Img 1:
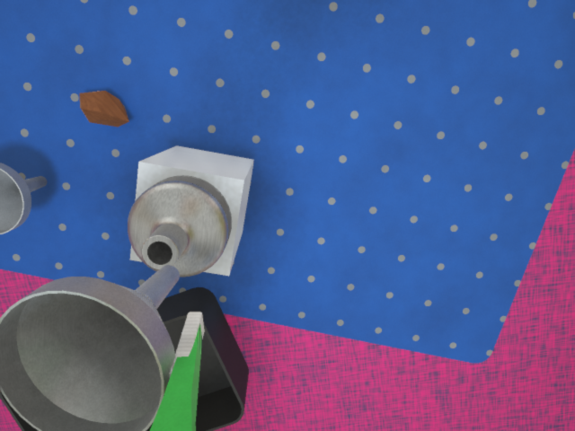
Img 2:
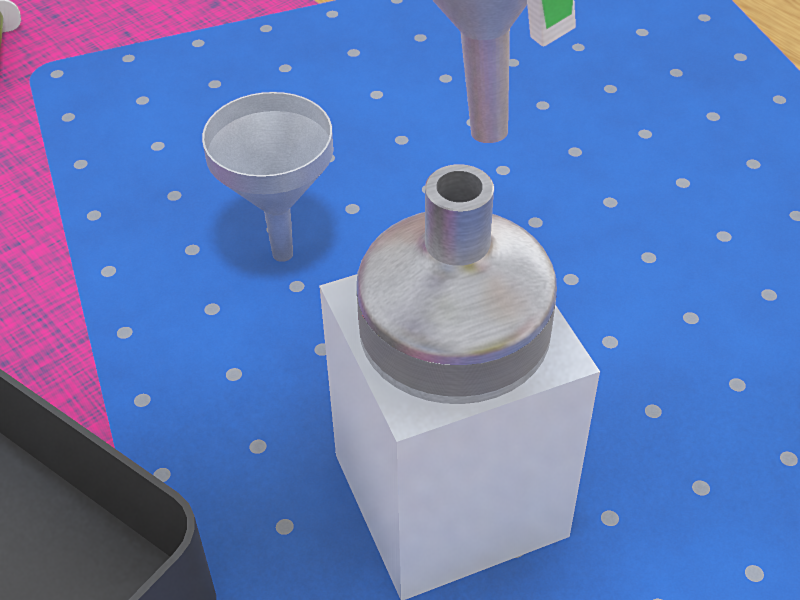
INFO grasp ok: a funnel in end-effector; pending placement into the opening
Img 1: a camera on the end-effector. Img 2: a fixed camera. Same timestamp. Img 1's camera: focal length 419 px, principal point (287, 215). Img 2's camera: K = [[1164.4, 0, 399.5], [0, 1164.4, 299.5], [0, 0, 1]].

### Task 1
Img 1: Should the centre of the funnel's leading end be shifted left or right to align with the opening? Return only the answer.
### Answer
left

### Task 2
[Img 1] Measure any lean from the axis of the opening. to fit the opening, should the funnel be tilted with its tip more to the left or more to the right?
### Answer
left

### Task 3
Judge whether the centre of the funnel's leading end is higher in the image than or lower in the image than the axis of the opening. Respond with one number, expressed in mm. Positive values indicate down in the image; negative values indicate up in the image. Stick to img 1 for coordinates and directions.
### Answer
0.0
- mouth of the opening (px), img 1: (159, 253)
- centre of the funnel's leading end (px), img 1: (169, 274)
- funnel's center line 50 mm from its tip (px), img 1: (116, 330)
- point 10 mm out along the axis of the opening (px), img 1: (154, 259)
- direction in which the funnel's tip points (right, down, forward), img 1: [0.11, -0.27, 0.96]
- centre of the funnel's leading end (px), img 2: (489, 132)
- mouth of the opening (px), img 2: (459, 186)
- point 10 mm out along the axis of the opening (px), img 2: (460, 160)
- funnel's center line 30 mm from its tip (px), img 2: (485, 32)
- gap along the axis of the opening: 29.3 mm
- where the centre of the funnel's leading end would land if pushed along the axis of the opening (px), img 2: (485, 212)
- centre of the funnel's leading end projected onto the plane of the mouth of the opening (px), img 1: (183, 253)
